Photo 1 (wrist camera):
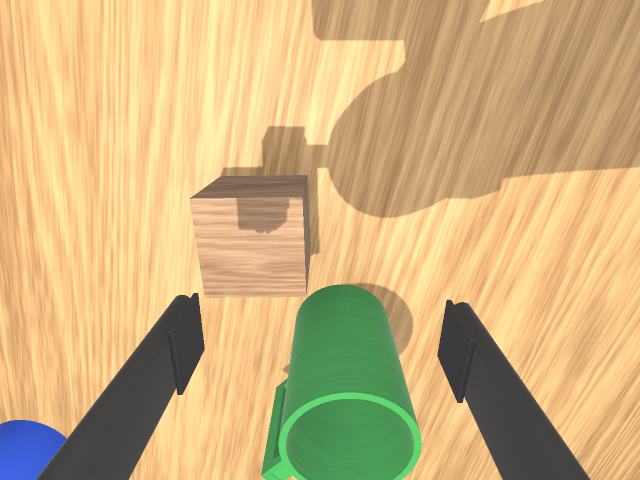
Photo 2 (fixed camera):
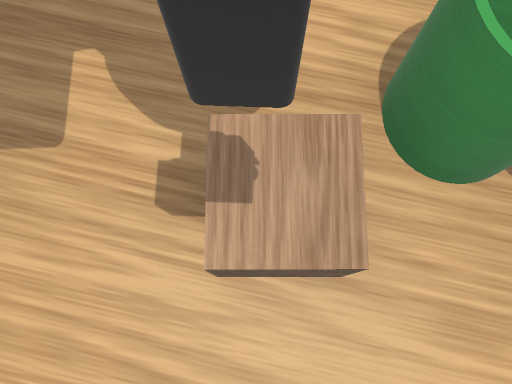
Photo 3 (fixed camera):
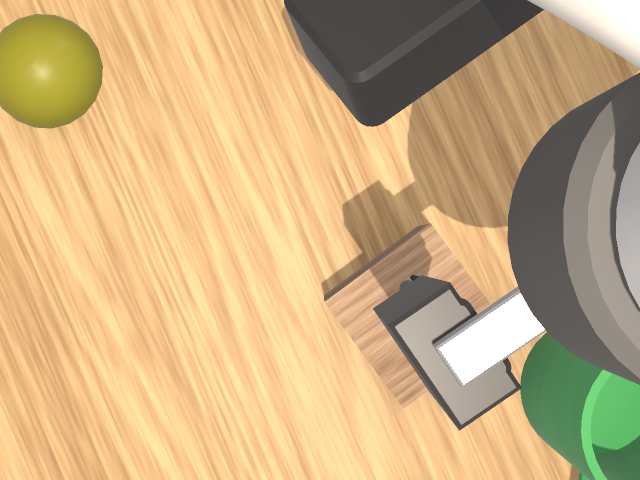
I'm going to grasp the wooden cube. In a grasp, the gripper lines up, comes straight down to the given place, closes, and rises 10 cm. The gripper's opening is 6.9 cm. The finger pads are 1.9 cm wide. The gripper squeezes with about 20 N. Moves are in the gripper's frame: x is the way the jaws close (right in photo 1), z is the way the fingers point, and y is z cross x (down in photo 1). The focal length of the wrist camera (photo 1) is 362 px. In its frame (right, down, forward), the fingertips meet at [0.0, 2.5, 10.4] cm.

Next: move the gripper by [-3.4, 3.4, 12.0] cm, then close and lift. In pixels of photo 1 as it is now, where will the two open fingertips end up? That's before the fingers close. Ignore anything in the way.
[214, 257] and [323, 260]

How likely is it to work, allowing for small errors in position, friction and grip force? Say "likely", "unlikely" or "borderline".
likely

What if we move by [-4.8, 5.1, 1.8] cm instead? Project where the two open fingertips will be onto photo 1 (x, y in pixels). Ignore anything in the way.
[105, 404] and [283, 409]

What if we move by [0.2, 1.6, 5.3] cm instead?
[248, 283] and [404, 287]

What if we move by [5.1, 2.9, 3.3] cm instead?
[362, 340] and [534, 344]

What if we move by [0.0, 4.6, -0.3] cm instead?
[213, 444] and [423, 450]
